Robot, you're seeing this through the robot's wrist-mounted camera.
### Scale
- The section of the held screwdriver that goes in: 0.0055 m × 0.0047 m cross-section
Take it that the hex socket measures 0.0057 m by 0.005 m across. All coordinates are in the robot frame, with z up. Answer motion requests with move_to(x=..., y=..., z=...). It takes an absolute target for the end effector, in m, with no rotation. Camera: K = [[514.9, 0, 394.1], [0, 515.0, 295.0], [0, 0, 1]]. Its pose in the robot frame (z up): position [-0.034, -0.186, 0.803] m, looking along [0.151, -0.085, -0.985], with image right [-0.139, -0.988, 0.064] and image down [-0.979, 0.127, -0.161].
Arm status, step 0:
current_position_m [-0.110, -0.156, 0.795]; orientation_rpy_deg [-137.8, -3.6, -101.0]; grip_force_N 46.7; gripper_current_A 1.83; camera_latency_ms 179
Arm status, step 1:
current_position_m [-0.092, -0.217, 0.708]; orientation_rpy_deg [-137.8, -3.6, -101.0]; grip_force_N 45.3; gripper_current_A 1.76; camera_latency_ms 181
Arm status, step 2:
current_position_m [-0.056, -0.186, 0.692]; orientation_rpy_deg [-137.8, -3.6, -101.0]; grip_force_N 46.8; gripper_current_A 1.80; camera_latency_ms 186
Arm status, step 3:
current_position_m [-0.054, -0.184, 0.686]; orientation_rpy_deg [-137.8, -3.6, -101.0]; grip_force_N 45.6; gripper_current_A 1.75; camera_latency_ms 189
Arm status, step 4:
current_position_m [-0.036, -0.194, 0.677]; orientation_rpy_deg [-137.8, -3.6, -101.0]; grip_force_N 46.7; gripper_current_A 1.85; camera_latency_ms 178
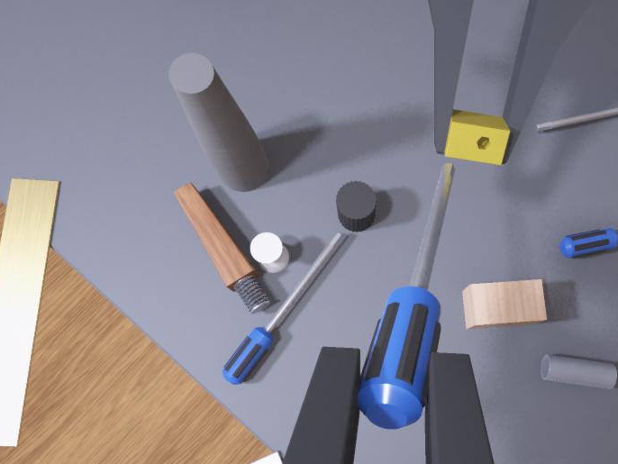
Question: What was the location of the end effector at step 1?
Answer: [-0.092, -0.217, 0.708]
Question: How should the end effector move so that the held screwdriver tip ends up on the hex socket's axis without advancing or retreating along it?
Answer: move_to(x=-0.031, y=-0.208, z=0.685)
